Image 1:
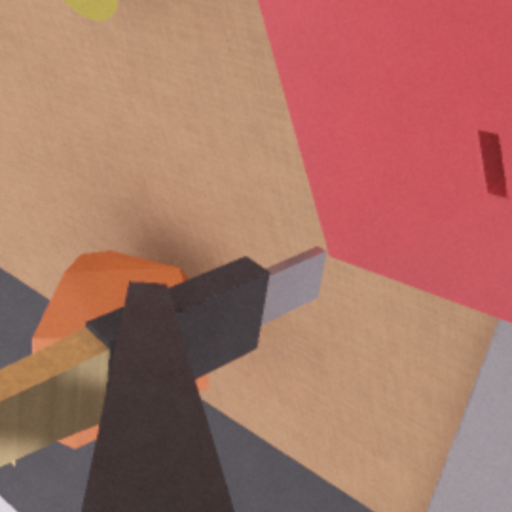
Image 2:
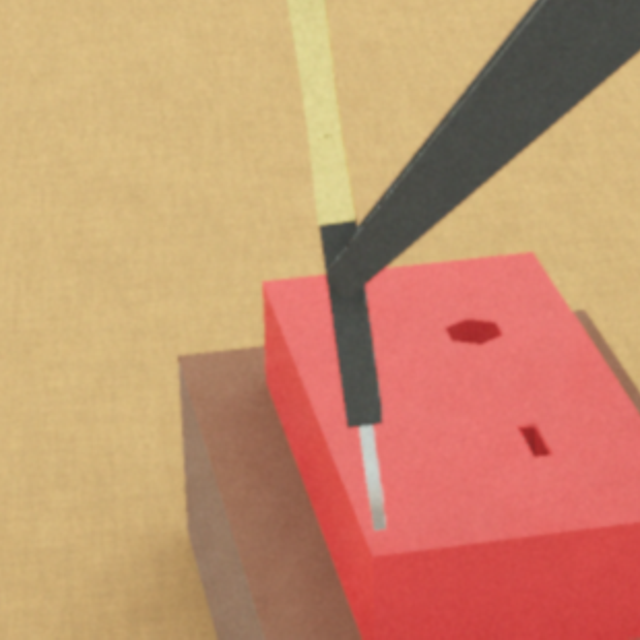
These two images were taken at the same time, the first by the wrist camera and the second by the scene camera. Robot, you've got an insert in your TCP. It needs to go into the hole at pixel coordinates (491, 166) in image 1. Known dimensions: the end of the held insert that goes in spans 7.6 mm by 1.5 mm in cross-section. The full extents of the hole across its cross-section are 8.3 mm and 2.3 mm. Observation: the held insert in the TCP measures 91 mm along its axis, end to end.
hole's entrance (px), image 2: [534, 440]
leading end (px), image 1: [318, 271]
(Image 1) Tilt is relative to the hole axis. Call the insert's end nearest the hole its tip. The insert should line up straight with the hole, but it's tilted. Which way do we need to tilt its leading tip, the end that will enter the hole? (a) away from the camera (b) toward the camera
b
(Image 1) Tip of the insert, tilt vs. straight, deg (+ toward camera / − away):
-16°
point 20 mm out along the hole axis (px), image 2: [535, 302]
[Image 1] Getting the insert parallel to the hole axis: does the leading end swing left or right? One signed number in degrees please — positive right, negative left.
-15
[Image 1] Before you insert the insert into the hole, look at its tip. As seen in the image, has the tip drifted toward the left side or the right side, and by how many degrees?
The right side, 15 degrees
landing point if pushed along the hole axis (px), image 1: [334, 254]
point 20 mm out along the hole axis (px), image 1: [385, 289]
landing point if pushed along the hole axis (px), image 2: [380, 551]
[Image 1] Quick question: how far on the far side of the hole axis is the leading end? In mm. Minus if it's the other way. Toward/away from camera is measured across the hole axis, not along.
33
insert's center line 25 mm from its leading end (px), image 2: [351, 319]
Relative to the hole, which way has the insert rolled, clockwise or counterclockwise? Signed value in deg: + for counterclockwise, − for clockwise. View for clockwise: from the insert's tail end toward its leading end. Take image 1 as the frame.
-11
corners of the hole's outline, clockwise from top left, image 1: [476, 131], [497, 135], [507, 200], [486, 194]
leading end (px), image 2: [380, 524]
